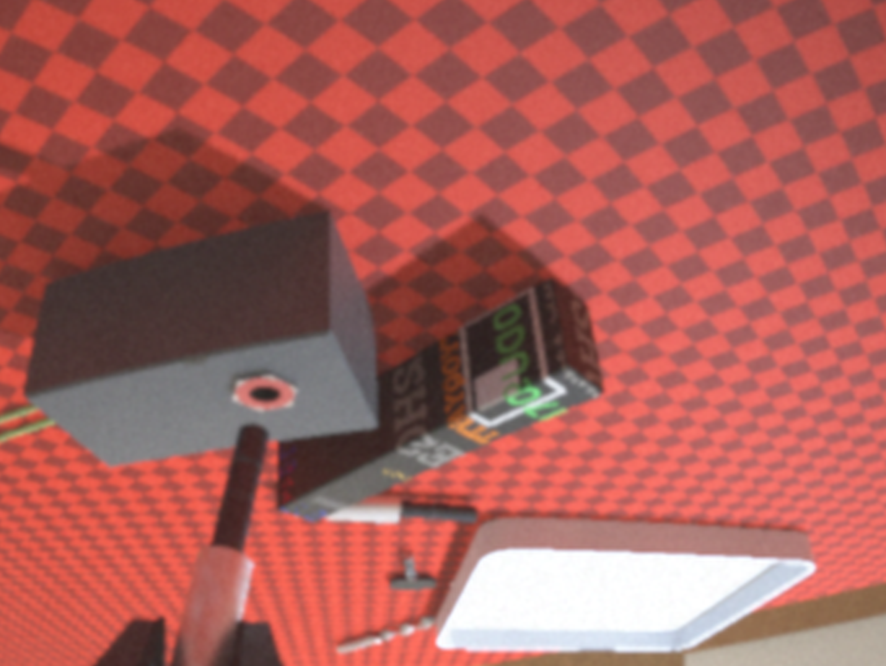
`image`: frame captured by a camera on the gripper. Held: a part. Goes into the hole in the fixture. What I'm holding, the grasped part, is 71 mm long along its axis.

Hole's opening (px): [264, 394]
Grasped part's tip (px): [255, 430]
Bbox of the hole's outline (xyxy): [248, 385, 281, 402]
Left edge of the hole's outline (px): [248, 393]
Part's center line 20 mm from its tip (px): [235, 514]
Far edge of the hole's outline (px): [264, 402]
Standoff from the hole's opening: 10.3 mm
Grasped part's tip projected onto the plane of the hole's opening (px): [257, 386]
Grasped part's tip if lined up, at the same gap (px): [263, 437]
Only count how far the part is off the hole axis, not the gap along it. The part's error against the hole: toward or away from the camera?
Toward
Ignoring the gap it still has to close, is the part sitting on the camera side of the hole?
Yes
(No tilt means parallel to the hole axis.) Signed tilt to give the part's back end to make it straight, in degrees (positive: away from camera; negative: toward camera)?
+8°
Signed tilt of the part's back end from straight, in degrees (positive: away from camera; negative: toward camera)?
-8°
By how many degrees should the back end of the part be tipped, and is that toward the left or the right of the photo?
9°, toward the right.
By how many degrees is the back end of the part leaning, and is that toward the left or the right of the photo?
9°, toward the left.
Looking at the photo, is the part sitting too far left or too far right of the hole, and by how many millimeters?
Too far left, 1.7 mm
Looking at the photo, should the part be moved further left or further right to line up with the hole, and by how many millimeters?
Further right, 1.7 mm
